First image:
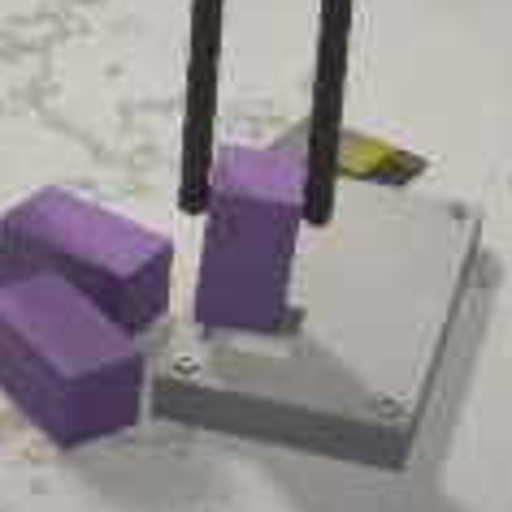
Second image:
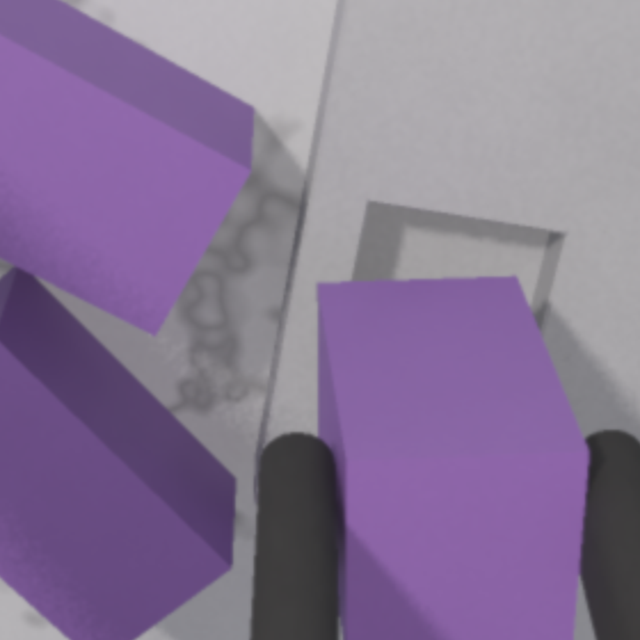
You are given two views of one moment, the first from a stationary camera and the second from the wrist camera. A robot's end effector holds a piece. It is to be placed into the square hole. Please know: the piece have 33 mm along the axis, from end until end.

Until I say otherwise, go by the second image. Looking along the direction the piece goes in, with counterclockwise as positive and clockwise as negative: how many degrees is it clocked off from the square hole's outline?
10°
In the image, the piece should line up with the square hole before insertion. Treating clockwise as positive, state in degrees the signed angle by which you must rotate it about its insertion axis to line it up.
+10°
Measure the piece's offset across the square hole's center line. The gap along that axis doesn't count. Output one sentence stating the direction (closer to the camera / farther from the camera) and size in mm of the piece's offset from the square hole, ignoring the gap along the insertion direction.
The piece is 2.3 mm farther from the camera.
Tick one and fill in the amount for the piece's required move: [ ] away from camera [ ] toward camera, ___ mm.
Toward camera, 2.3 mm
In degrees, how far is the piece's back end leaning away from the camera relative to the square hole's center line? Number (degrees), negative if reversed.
1
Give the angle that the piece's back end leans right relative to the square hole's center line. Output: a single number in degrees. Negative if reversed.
3
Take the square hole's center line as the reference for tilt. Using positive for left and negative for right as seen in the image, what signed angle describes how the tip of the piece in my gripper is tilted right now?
3°
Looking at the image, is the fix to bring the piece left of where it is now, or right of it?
The fix is to bring it right.
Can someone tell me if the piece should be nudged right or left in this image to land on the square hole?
It should be nudged right.
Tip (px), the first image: x=238, y=304
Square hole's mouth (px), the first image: x=253, y=324
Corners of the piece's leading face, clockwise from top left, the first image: x=197, y=272, x=284, y=285, x=280, y=337, x=191, y=323
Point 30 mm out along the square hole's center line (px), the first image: x=265, y=206
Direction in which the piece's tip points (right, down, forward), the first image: [-0.09, 0.87, 0.49]
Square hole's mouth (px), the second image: x=447, y=311
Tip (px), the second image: x=415, y=369
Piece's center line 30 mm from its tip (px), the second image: x=457, y=536
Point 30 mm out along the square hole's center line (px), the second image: x=476, y=459
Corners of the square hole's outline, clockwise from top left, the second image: x=370, y=204, x=566, y=236, x=520, y=411, x=334, y=383
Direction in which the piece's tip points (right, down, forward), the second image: [-0.06, -0.51, 0.86]
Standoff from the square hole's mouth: 6.7 mm
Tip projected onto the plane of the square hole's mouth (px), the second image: x=410, y=339
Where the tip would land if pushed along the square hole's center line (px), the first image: x=235, y=330
